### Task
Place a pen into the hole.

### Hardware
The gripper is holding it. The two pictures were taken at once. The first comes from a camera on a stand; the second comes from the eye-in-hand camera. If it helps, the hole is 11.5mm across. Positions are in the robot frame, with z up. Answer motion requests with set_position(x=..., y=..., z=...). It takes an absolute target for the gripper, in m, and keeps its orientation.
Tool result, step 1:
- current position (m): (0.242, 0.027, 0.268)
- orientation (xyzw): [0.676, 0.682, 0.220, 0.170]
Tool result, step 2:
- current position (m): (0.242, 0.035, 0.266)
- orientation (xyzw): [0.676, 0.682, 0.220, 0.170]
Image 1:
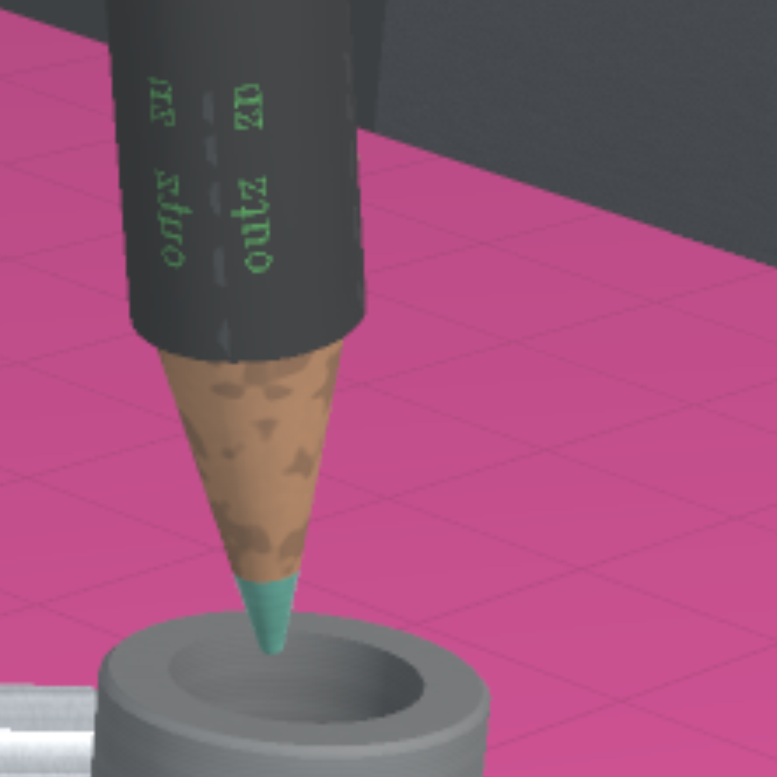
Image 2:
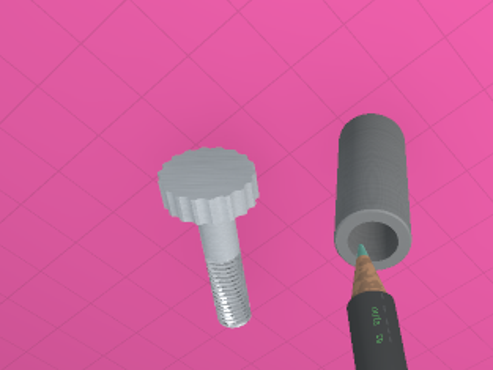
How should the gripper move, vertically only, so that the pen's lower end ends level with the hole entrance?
set_position(x=0.242, y=0.035, z=0.266)

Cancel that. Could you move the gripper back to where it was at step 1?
set_position(x=0.242, y=0.027, z=0.268)

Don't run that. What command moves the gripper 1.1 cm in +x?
set_position(x=0.253, y=0.035, z=0.266)
